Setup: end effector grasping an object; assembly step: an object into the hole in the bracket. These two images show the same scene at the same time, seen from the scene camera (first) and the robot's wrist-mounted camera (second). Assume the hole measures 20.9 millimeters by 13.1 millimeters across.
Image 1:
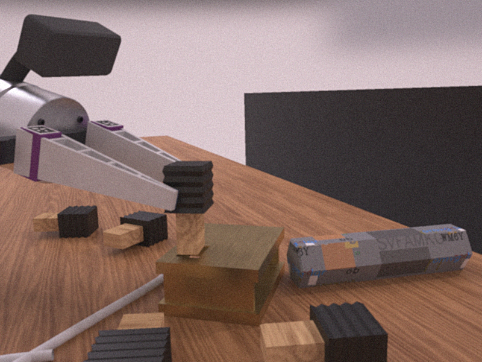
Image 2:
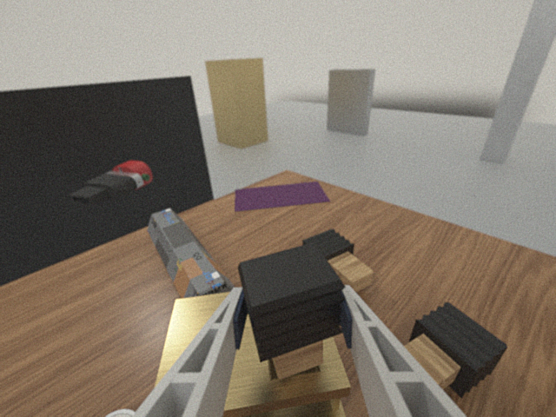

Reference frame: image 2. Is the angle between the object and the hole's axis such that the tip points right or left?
right
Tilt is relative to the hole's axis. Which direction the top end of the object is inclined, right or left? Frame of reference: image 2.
It is inclined to the left.
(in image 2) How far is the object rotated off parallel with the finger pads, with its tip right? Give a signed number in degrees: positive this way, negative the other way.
+3
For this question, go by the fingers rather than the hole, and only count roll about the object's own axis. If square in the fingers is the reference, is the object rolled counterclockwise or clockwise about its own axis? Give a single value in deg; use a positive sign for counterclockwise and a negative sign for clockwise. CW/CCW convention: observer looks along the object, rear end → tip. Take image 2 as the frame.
+18
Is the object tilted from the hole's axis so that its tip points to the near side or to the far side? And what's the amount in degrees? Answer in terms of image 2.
0°
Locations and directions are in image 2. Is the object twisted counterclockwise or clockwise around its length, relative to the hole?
counterclockwise
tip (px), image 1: [191, 249]
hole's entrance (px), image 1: [193, 250]
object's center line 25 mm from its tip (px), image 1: [190, 209]
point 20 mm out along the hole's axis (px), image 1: [192, 219]
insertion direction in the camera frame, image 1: [0.02, 0.98, 0.19]
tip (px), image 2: [296, 358]
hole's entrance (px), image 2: [292, 359]
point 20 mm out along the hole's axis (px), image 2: [291, 331]
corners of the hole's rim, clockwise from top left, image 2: [267, 349], [311, 342], [318, 370], [271, 378]
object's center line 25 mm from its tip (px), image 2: [292, 322]
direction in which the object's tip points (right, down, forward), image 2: [0.10, 0.86, 0.50]
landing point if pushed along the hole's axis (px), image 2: [296, 360]
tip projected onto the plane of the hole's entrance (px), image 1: [191, 251]
